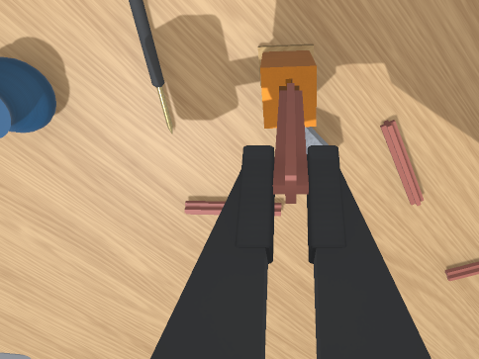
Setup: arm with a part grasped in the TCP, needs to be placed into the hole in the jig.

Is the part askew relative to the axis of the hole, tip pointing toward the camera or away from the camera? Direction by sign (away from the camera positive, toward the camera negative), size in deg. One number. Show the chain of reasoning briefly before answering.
Tip at (290, 93)
50 mm back along its center line: (290, 150)
If it were straight, that would be at (296, 136)
The difference has a component of 13.2 px away from the camera
At about 2.71 px/mm, that's 13.2 / 2.71 = 4.9 mm
Its back end leans asin(4.9 / 50) = 6° that way, so its tip points toward the camera
So: -6
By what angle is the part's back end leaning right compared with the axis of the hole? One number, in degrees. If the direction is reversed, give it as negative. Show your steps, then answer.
Tip at (290, 93)
50 mm back along its center line: (290, 150)
If it were straight, that would be at (296, 136)
The difference has a component of 7.8 px left
At about 2.96 px/mm, that's 7.8 / 2.96 = 2.6 mm
Its back end leans asin(2.6 / 50) = 3° that way, so its tip points right
So: -3
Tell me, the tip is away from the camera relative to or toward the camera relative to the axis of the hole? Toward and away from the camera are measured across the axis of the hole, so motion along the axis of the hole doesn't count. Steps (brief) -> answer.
Tip at (290, 93), hole at (289, 89)
Gap along the axis ≈ 23.5 mm
Pushed straight in, it lands at (289, 80)
Its miss has a component of 8.1 px toward the camera
Scale that way ≈ 1.92 px/mm
Offset = 8.1 / 1.92 = 4.2 mm
So: Toward
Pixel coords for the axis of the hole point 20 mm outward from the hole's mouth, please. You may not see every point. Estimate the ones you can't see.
(290, 100)
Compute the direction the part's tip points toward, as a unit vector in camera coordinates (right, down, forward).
[0.00, -0.56, 0.83]
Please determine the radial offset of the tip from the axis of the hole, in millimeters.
4.3
